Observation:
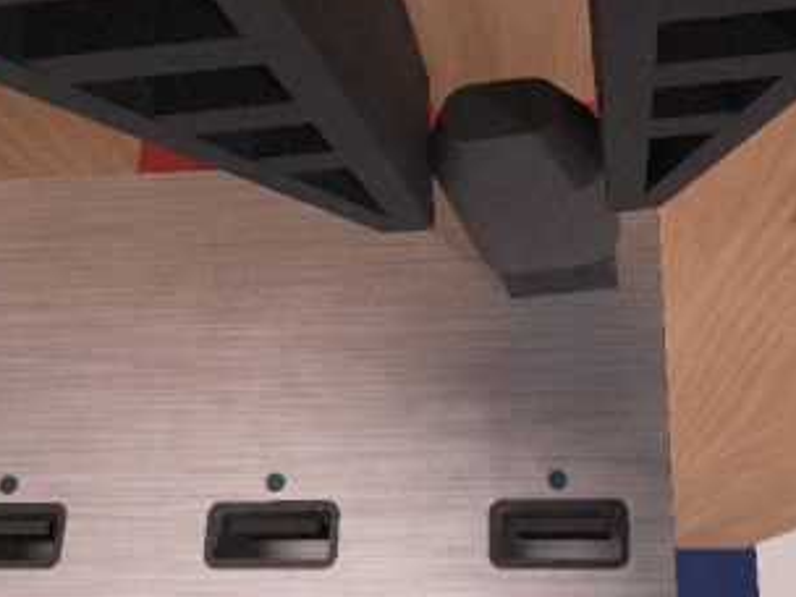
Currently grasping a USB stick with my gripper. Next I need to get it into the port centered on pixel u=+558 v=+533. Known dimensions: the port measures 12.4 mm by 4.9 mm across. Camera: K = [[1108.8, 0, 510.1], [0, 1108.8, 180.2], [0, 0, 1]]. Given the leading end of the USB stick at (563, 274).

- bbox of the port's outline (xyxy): [497, 508, 620, 559]
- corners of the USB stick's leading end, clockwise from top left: (508, 261), (615, 249), (619, 288), (510, 300)
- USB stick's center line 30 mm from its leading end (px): (517, 155)
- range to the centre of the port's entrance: 11.8 cm
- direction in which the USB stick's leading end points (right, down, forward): [0.17, 0.42, 0.89]
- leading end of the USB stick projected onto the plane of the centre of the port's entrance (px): (563, 276)
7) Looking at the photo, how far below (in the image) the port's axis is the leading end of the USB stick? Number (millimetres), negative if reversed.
-27.1
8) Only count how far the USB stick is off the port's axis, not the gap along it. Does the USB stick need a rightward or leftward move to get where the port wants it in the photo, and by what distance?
Leftward, 1.0 mm
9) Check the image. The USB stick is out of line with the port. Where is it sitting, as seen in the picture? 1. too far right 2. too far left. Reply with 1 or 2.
1
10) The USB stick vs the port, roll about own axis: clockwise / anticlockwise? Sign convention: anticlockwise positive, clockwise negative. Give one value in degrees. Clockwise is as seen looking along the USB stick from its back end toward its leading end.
+4
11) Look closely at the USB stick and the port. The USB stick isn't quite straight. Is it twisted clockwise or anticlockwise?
anticlockwise
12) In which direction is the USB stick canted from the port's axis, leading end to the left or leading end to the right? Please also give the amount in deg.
right, 3°
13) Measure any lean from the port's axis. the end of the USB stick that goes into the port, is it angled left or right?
right
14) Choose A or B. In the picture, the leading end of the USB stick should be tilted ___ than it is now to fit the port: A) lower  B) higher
B
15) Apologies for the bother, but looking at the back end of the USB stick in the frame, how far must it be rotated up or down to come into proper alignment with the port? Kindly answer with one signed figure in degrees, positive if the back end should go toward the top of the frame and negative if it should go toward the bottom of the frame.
-3°
